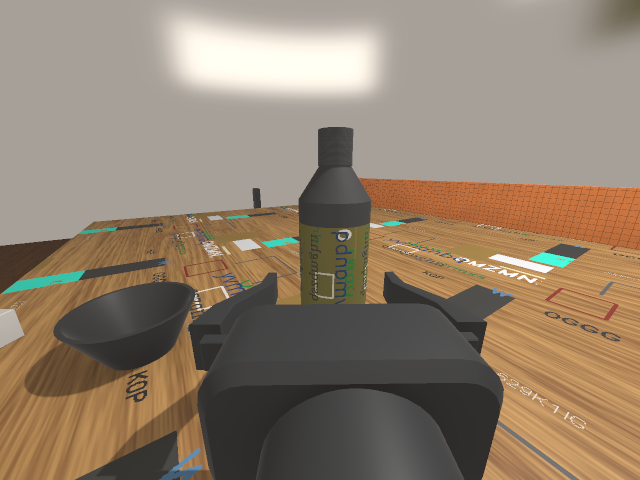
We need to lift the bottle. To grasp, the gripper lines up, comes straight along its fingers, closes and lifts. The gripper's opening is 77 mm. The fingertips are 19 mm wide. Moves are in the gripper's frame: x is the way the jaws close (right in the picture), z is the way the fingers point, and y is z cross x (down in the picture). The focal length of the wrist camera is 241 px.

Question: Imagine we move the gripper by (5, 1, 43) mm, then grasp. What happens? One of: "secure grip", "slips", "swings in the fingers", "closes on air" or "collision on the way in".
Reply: secure grip

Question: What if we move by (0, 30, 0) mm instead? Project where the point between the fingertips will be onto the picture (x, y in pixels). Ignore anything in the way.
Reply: (330, 319)

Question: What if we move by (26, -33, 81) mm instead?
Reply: (352, 218)
